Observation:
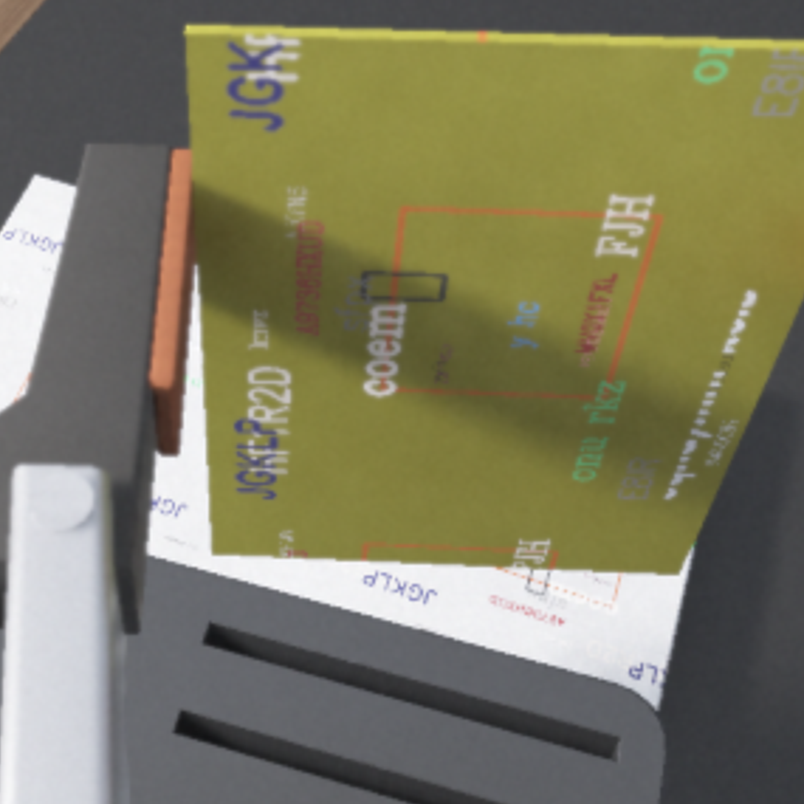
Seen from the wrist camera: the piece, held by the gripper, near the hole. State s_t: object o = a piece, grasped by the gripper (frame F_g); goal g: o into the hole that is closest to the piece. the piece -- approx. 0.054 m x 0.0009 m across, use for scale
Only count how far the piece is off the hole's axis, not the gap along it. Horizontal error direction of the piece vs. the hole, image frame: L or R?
R
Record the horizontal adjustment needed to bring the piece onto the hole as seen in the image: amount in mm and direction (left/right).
1 mm left
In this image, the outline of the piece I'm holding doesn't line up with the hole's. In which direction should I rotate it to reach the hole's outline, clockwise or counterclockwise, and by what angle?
Clockwise, 13.7°.
